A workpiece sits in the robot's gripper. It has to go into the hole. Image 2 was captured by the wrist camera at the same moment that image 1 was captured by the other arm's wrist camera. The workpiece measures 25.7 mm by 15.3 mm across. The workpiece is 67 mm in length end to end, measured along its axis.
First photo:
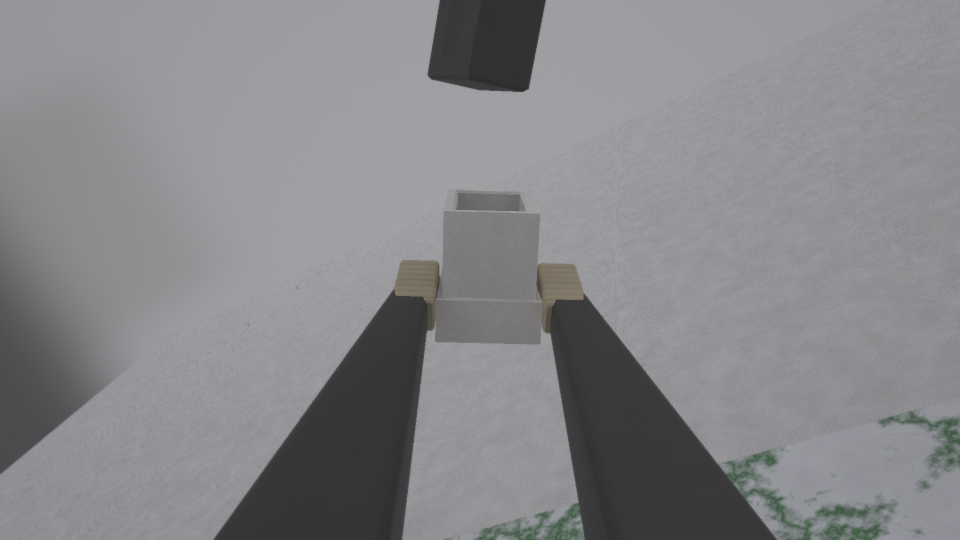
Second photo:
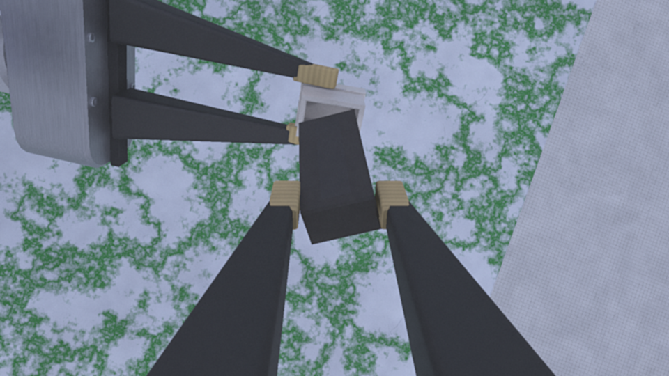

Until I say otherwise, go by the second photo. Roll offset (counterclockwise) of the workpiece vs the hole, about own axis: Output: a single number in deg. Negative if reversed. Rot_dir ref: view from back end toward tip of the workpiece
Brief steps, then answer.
Across its tip, its midline runs from [304, 135] to [355, 123]
Matched to the hole, that would run from [304, 126] to [355, 133]
So it's rolled about 24° counterclockwise
Answer: 24

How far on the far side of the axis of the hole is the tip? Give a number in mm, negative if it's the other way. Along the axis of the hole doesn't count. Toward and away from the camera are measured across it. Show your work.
The second photo: tip at [330, 129], hole at [330, 121]
The first photo: tip at [474, 85], hole at [490, 200]
Let g be the gap along the axis, d the offset away from the second photo's camera, and s the offset to the right in the second photo
s ≈ -0.2 mm
In the second photo it looks 3.8 mm out along the axis: 0.3 g + 0.95 d = 3.8
In the first photo it looks 27.0 mm out along the axis: 0.99 g + 0.04 d + 0.17 s = 27.0
Solving: g = 27.5 mm, d = -4.7 mm
Answer: -4.7

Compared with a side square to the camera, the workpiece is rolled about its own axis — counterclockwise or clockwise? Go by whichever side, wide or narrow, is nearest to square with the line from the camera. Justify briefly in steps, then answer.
Across its tip, its midline runs from [304, 135] to [355, 123]
Square to the camera, that would run from [304, 133] to [356, 126]
So it's rolled about 7° counterclockwise
Answer: counterclockwise

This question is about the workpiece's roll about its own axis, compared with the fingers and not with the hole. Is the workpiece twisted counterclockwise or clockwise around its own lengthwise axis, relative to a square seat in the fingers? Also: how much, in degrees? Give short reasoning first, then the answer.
Across its tip, its midline runs from [304, 135] to [355, 123]
Square in the fingers, that would run from [303, 130] to [356, 129]
So it's rolled about 14° counterclockwise
Answer: 14 degrees counterclockwise

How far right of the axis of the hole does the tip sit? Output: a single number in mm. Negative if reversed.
-0.2

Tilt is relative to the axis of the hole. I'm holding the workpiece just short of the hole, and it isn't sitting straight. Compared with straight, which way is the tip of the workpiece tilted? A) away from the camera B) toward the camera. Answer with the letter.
B

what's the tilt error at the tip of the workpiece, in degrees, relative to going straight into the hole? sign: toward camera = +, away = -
+10°
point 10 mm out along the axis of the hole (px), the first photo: [491, 159]
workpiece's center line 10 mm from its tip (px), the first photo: [482, 42]
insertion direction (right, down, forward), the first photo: [-0.03, 0.96, 0.27]
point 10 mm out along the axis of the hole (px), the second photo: [330, 127]
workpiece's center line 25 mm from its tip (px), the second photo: [333, 158]
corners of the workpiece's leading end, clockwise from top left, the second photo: [300, 123], [352, 110], [358, 136], [308, 148]
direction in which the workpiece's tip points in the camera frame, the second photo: [-0.07, -0.57, 0.82]
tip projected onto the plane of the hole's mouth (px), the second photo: [329, 112]
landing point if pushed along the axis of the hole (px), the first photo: [472, 200]
